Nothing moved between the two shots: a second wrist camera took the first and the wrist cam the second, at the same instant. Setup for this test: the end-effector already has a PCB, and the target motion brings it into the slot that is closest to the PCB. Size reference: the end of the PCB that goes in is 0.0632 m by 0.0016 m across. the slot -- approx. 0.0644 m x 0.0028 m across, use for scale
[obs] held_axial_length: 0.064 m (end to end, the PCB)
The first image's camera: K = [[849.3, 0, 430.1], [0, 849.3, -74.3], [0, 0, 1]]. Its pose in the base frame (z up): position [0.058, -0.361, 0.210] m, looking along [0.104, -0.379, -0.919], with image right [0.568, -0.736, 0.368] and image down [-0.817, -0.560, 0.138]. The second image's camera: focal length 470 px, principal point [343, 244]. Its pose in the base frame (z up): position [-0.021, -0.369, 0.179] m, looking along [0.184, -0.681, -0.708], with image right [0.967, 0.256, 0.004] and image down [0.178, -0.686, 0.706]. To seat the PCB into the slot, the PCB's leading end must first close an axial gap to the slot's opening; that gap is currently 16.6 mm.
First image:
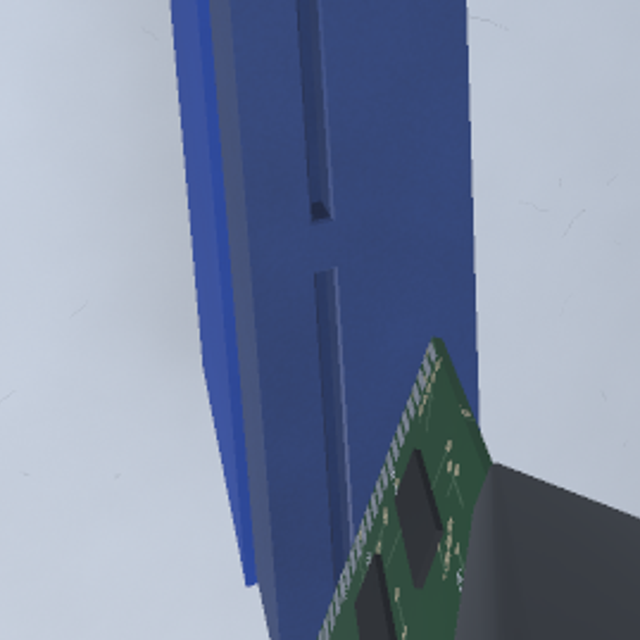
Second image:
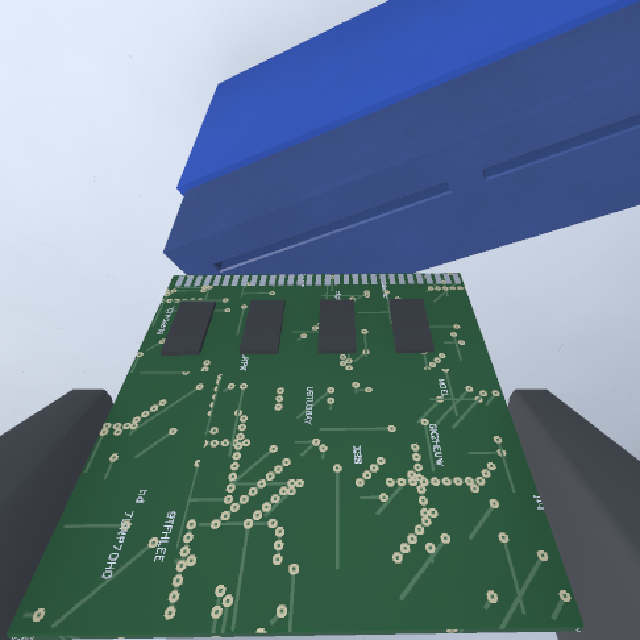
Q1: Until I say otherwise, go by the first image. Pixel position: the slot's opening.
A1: [337, 460]
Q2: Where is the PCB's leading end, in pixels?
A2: [355, 551]
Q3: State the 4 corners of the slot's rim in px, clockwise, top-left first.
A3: [316, 274], [334, 270], [356, 631], [340, 637]
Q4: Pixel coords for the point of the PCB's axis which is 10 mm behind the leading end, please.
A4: [364, 613]
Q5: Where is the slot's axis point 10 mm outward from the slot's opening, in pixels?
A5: [355, 509]
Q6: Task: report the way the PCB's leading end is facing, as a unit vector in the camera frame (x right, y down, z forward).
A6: [-0.21, -0.07, 0.98]
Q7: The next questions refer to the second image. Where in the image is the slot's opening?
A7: [323, 231]
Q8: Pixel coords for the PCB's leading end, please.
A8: [317, 276]
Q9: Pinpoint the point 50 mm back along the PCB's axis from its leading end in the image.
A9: [304, 506]
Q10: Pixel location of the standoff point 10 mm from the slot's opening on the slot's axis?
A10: [322, 260]
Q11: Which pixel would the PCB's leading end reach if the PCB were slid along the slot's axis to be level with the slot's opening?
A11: [319, 225]
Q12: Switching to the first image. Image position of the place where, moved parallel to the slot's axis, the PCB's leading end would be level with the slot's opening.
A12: [325, 464]
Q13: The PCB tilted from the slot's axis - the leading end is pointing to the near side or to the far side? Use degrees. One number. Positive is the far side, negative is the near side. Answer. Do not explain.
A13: 7
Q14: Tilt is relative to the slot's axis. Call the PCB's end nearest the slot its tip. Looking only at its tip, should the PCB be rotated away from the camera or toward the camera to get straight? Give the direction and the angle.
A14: Toward the camera, 7°
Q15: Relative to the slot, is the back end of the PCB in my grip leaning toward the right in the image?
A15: No
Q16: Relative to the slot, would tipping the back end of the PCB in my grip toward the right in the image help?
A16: Yes
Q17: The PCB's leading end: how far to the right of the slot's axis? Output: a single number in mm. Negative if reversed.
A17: -2.0
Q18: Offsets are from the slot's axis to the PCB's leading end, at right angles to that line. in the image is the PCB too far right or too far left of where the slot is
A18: too far left
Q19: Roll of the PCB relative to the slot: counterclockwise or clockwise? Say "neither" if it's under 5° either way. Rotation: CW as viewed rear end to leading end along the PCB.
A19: clockwise
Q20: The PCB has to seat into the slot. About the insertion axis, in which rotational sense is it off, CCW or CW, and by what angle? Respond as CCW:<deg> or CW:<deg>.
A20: CW:25
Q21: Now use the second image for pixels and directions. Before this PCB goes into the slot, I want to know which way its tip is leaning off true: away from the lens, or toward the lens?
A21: Away from the lens
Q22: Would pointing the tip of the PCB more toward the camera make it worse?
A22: No
